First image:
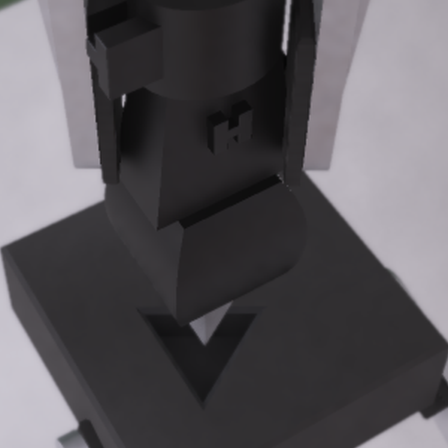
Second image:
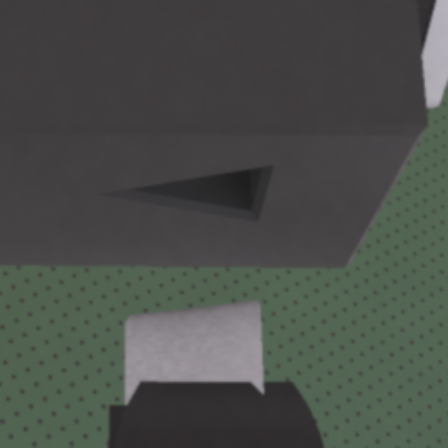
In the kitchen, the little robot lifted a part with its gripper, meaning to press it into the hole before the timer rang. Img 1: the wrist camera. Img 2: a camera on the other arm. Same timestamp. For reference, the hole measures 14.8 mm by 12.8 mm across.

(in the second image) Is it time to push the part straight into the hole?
Yes. It's lined up and straight, so slide it straight in.
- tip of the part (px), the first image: (203, 295)
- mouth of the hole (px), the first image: (201, 339)
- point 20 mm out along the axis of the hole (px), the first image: (203, 249)
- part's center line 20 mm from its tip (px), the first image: (204, 195)
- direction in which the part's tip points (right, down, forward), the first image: [0.01, 0.66, 0.75]
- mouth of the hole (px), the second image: (209, 195)
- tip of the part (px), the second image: (211, 315)
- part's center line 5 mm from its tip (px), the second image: (212, 376)
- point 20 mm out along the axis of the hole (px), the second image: (212, 430)
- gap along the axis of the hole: 10.7 mm
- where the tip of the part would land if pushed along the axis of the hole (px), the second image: (209, 194)
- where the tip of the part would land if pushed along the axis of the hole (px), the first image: (202, 341)

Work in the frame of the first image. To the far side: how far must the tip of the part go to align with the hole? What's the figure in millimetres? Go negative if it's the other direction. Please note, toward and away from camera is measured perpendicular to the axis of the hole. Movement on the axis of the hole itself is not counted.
0.2
